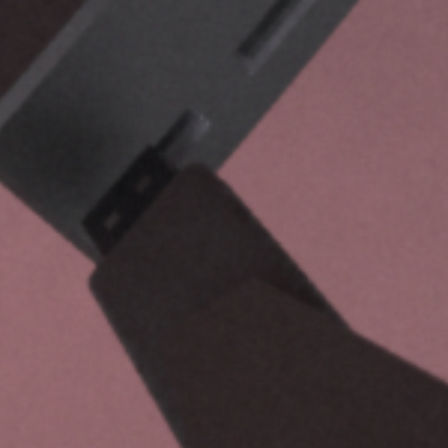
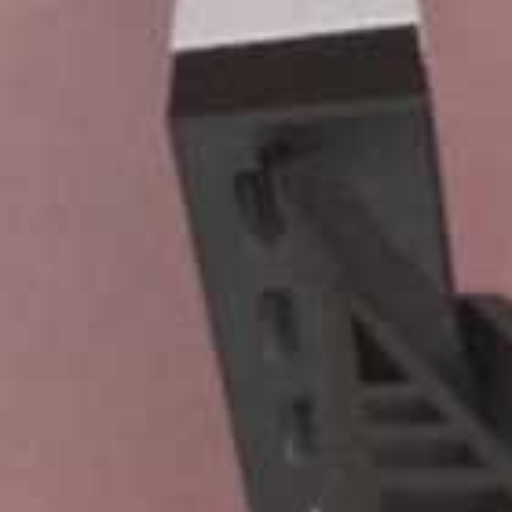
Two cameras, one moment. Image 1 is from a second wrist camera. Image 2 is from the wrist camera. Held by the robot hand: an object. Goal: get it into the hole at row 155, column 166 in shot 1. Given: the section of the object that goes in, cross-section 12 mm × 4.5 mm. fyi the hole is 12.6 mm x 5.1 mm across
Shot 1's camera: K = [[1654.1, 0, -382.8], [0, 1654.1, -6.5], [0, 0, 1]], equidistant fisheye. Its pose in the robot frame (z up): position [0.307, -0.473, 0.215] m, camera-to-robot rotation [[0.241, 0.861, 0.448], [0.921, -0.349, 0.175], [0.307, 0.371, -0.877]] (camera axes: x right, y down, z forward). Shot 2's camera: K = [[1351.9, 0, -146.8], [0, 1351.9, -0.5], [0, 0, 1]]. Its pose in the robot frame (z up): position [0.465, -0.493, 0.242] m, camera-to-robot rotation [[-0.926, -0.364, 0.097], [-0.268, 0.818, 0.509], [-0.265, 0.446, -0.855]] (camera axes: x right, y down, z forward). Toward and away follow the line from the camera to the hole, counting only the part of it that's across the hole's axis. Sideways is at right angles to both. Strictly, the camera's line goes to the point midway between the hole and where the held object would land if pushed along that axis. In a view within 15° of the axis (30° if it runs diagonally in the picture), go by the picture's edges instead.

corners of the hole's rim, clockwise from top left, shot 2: [231, 173], [270, 170], [283, 245], [246, 248]
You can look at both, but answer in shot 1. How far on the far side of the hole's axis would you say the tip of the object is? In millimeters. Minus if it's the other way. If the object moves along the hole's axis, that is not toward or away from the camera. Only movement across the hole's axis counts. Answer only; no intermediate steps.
-4.4
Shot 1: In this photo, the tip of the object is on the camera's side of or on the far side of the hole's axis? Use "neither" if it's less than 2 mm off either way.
camera's side
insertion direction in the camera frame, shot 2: [0.26, -0.45, 0.86]
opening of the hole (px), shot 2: [258, 209]
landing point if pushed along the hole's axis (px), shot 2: [282, 168]
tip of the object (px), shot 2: [282, 181]
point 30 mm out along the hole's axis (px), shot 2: [255, 355]
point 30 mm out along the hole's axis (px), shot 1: [325, 284]
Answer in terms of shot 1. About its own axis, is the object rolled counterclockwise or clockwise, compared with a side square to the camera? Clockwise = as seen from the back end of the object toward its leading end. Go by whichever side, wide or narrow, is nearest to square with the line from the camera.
counterclockwise
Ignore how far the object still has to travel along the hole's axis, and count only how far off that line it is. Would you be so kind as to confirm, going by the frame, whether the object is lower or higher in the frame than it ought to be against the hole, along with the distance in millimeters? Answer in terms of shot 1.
Lower, 6.1 mm
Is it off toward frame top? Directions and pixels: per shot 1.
No
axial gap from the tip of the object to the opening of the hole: 3.2 mm
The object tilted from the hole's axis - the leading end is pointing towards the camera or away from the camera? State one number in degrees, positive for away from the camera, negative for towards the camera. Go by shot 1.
18
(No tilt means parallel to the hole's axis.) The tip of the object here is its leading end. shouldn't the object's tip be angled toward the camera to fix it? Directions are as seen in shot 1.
yes
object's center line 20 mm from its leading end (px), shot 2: [333, 249]
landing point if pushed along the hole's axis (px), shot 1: [112, 180]
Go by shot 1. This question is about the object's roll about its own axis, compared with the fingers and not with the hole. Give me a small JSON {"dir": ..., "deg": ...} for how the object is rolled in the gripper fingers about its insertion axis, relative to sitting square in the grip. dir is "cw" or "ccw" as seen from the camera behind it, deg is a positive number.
{"dir": "ccw", "deg": 19}
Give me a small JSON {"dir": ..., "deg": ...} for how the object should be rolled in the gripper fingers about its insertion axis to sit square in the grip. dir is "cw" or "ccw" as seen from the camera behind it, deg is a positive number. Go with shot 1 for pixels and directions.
{"dir": "cw", "deg": 19}
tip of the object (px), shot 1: [127, 193]
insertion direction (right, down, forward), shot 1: [-0.31, -0.37, 0.88]
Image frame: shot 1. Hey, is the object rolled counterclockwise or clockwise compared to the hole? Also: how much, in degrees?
counterclockwise, 5°
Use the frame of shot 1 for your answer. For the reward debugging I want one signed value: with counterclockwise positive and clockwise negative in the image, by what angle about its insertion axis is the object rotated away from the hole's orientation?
5°
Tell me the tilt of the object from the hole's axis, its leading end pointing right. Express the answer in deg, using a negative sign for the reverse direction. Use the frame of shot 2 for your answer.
-16
